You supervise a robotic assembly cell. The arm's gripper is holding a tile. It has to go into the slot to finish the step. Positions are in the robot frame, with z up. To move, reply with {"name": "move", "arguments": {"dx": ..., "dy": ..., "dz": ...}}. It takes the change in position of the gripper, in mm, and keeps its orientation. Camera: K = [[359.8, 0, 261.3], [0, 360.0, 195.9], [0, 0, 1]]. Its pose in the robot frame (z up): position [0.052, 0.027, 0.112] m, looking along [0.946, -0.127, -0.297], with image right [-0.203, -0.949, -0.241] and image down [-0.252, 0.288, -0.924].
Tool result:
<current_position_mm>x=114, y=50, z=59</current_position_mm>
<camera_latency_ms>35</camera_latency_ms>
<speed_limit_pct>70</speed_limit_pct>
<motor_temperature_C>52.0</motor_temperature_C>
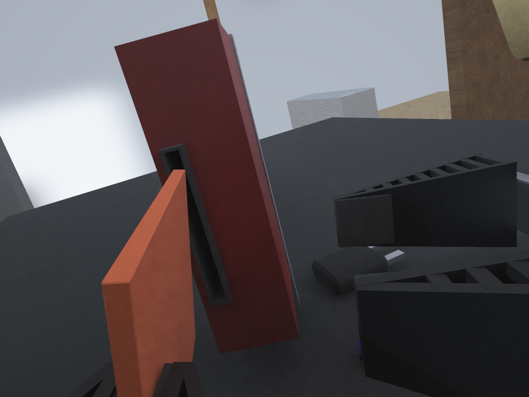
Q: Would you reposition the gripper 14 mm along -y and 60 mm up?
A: {"name": "move", "arguments": {"dx": 0, "dy": -14, "dz": 60}}
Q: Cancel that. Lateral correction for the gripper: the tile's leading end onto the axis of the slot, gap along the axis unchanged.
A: {"name": "move", "arguments": {"dx": 0, "dy": -2, "dz": 2}}
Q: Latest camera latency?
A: 35 ms
